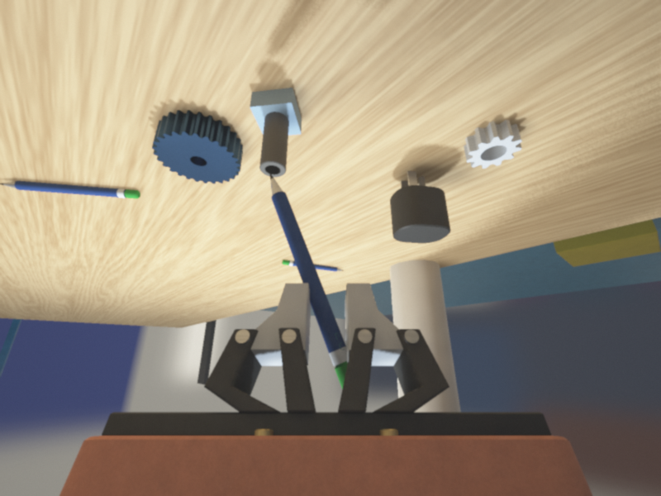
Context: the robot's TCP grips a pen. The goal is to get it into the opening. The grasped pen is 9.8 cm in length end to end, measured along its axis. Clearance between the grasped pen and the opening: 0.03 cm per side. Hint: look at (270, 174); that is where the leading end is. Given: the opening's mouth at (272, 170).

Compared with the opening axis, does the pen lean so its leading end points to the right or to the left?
left
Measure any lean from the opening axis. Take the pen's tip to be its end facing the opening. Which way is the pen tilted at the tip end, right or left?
Left
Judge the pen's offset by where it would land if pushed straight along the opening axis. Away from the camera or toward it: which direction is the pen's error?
Toward the camera.
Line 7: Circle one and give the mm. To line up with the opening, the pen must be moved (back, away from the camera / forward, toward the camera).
Back, away from the camera, 4.9 mm
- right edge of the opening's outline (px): (280, 171)
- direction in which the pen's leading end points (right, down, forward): [-0.37, -0.87, 0.31]
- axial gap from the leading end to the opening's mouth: 6.1 mm
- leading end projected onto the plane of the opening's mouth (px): (271, 163)
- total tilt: 22 degrees
